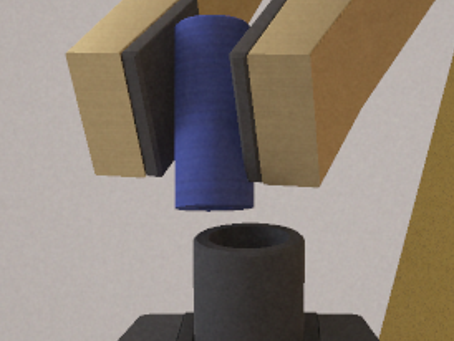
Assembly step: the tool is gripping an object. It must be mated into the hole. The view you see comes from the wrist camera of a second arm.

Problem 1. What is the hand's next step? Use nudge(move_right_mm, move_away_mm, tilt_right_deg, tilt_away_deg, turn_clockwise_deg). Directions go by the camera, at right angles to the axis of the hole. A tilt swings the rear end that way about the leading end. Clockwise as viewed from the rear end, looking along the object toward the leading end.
nudge(4.3, -0.7, 0, -19, 0)
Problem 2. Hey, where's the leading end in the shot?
x=214, y=207
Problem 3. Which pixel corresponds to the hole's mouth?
x=248, y=236
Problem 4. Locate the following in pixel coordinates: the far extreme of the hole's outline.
x=247, y=225
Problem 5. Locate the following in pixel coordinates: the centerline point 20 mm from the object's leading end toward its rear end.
x=213, y=56
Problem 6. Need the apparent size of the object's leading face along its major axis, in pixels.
80 px
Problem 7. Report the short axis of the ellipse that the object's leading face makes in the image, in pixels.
7 px
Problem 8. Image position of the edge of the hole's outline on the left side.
x=207, y=237
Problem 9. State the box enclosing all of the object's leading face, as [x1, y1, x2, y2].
[174, 204, 254, 211]
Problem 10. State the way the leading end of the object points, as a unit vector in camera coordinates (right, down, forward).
[0.02, 0.98, -0.18]
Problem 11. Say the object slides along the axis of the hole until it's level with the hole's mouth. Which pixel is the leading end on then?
x=214, y=235
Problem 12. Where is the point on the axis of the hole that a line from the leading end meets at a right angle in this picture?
x=248, y=208
